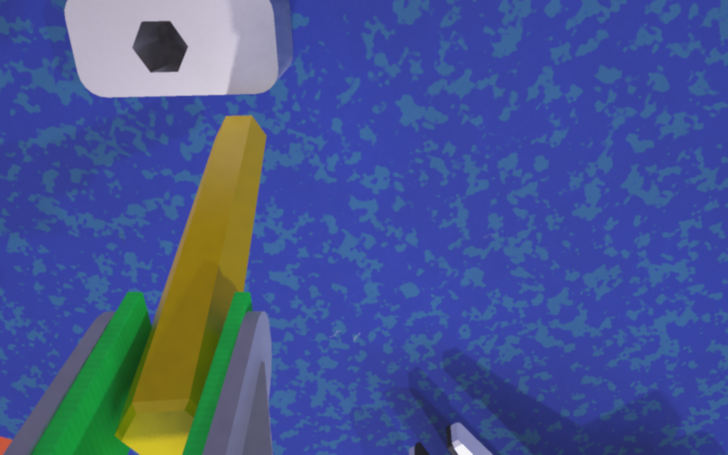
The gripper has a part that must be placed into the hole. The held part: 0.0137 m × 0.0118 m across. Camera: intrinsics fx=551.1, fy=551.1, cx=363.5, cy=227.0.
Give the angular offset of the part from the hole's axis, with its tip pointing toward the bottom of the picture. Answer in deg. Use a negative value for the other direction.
-8.4
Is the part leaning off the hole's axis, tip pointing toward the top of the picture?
Yes
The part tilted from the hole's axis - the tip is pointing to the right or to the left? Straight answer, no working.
Left
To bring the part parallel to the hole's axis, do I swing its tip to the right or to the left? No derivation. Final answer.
Right
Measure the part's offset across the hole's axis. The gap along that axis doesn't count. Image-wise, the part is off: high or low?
Low
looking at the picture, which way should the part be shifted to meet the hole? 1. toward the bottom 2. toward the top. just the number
2
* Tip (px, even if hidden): (241, 134)
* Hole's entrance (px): (160, 47)
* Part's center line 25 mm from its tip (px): (231, 176)
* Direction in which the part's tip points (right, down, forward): [-0.09, -0.54, 0.84]
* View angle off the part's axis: 23.9°
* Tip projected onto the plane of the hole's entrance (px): (246, 129)
